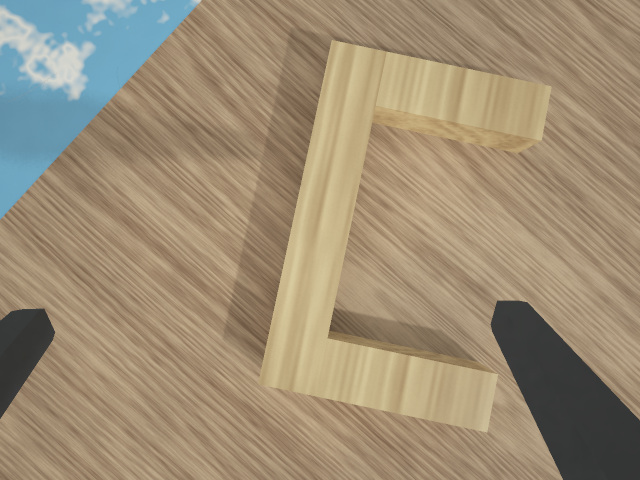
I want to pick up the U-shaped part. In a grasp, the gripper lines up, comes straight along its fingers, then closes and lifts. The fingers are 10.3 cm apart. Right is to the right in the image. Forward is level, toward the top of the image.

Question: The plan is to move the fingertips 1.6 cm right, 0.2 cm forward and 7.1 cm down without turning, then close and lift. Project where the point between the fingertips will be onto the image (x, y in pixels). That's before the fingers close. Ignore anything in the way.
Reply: (330, 287)

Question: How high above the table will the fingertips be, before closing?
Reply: 0.8 cm

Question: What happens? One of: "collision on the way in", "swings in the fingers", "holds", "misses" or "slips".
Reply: holds

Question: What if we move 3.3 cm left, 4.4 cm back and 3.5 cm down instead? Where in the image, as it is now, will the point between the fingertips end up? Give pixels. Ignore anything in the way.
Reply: (178, 445)

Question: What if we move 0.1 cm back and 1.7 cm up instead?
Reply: (264, 336)

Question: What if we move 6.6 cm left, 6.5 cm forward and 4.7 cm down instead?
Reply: (96, 111)
